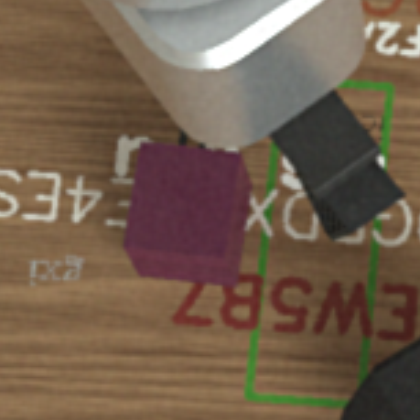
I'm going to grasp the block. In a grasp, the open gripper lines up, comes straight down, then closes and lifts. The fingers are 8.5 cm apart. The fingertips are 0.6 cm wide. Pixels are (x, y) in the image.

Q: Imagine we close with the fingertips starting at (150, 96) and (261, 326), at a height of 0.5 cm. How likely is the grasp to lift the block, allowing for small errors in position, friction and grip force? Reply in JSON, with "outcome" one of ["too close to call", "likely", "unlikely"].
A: {"outcome": "likely"}
